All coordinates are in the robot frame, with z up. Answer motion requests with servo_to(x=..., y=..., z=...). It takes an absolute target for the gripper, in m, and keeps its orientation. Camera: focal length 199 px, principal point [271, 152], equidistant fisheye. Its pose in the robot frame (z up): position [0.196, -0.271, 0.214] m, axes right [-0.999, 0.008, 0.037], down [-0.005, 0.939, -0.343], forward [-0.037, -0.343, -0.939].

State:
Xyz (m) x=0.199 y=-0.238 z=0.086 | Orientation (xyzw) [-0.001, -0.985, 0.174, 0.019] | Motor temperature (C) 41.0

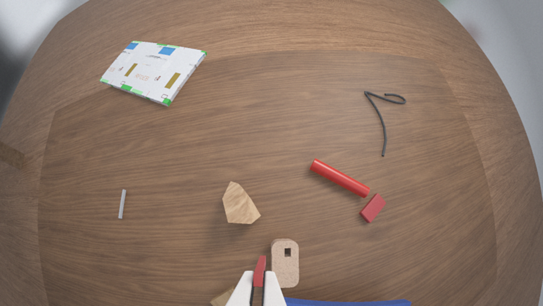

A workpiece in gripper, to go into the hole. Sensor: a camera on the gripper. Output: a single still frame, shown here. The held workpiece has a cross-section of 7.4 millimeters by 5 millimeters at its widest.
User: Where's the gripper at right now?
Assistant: x=0.199 y=-0.238 z=0.086
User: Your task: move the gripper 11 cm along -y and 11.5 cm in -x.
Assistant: servo_to(x=0.084, y=-0.348, z=0.086)
